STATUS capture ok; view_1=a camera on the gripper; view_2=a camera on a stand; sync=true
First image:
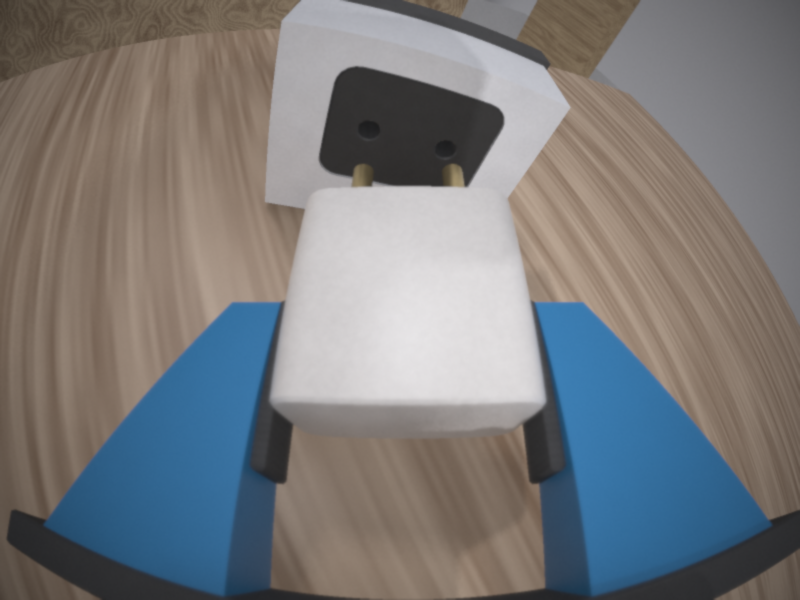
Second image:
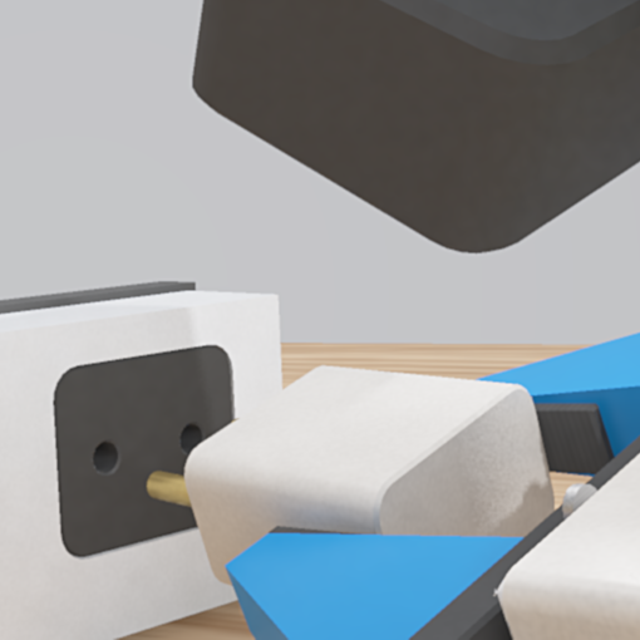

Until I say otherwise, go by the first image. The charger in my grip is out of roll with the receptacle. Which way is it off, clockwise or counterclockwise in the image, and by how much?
Counterclockwise, by 18°.

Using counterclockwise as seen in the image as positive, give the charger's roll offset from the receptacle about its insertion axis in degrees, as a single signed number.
18

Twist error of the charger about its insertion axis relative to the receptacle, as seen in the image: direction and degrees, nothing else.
counterclockwise 18°
